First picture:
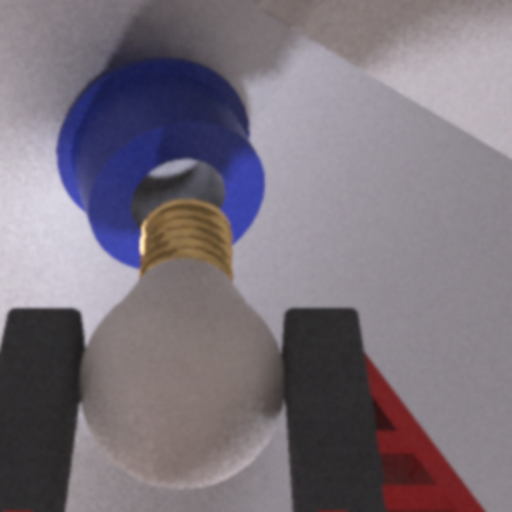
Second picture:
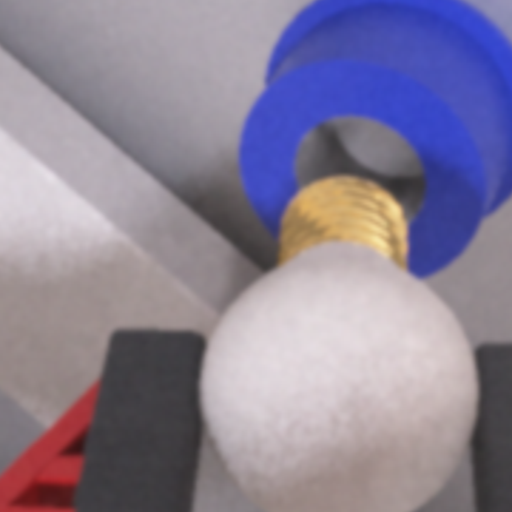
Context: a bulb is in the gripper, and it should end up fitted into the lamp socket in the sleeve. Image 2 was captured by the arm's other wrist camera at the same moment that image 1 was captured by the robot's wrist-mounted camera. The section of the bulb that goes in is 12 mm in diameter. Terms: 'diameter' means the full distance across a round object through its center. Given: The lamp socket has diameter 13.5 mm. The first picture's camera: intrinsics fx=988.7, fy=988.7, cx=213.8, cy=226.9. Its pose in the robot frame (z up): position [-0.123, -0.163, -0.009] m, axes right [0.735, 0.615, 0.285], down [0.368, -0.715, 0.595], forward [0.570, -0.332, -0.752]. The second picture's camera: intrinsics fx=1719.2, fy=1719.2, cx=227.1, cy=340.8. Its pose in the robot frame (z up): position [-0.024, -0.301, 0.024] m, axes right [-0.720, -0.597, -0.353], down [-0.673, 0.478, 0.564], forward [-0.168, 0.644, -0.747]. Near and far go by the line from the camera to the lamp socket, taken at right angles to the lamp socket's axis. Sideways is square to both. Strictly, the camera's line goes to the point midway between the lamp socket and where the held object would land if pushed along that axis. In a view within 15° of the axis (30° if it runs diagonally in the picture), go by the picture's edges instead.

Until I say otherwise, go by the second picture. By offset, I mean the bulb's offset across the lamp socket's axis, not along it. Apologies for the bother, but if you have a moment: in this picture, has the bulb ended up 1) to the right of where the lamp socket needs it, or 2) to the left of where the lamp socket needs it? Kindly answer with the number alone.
1

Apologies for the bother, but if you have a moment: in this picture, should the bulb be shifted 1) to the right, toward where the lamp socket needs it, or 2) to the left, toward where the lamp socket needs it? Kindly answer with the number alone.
2

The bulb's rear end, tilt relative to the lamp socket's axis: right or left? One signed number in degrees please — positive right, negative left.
+14

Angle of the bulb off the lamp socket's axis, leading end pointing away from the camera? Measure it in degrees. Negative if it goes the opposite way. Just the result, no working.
+8

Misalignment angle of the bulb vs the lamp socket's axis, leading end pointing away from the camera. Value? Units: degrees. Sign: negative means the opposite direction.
+8

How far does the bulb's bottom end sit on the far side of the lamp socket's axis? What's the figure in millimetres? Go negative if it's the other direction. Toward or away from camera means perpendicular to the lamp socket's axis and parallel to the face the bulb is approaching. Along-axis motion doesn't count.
0

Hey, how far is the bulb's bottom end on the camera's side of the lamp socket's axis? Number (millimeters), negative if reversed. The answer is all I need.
0
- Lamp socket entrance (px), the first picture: (178, 200)
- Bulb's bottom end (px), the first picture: (187, 231)
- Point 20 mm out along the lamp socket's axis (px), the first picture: (220, 294)
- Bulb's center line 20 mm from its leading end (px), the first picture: (183, 343)
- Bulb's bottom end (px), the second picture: (343, 228)
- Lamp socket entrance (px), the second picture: (359, 177)
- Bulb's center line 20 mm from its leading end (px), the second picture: (339, 351)
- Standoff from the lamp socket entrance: 8 mm
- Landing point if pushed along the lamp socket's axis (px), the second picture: (368, 186)
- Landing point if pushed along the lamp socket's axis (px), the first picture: (172, 196)

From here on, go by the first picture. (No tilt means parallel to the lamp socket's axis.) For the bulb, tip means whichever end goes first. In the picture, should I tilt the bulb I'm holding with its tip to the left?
Yes

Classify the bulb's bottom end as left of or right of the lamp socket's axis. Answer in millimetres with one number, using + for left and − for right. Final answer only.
+1

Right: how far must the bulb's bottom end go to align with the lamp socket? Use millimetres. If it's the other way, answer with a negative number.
+1

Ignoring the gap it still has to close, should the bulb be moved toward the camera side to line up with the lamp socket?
No

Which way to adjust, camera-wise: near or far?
Far.
